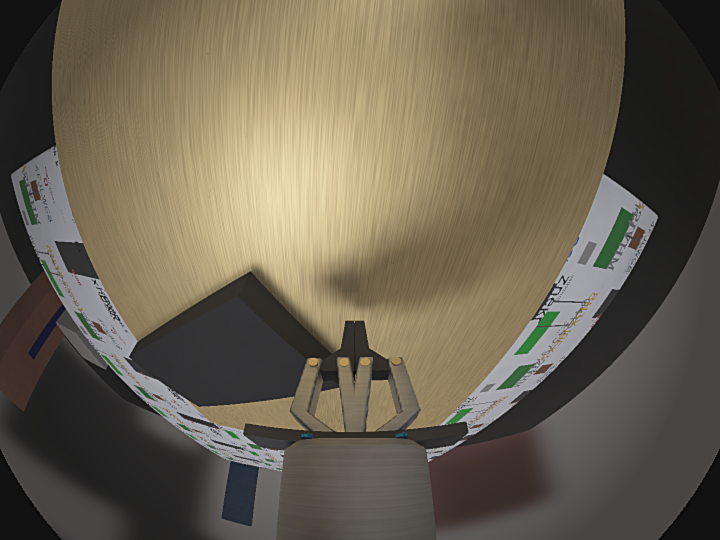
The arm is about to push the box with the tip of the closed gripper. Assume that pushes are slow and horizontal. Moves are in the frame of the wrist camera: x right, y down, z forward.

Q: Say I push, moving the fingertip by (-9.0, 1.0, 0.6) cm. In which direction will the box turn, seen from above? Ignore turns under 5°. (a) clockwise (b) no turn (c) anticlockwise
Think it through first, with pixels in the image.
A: The push goes from (355, 326) to (223, 333).
In the image, it goes mostly left.
The center of mass is at (212, 365). Projected to the push's height, it's at (210, 369).
The push's line passes above the center of mass.
Pushing left, above the center of mass, turns it counterclockwise.
Answer: c
